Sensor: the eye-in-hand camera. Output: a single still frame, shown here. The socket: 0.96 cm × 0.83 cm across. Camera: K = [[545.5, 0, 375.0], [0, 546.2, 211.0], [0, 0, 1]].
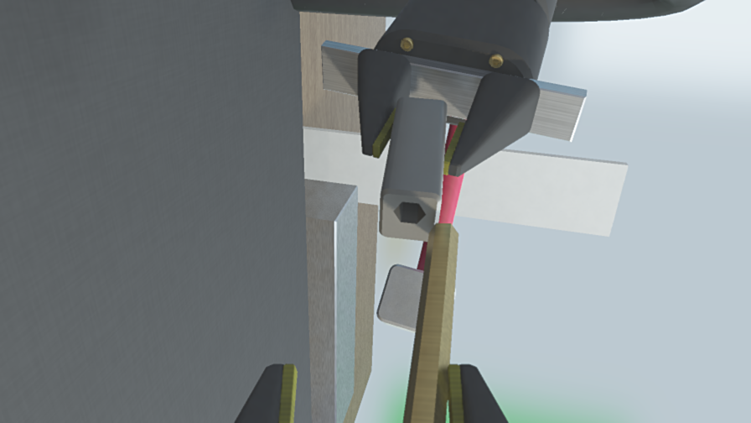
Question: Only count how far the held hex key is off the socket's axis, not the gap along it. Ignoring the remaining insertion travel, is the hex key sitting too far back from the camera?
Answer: Yes.
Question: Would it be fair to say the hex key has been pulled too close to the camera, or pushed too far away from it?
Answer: pushed
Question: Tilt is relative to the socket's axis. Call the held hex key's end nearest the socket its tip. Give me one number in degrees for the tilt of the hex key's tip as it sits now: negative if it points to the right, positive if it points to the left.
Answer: -2.1°
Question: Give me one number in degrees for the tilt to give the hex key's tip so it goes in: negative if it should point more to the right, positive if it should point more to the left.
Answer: +2.1°
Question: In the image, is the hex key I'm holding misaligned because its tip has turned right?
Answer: Yes
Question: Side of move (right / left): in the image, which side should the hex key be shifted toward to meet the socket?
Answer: Left
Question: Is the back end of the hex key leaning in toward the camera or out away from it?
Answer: toward
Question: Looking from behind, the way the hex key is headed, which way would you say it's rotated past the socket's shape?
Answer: Counterclockwise.
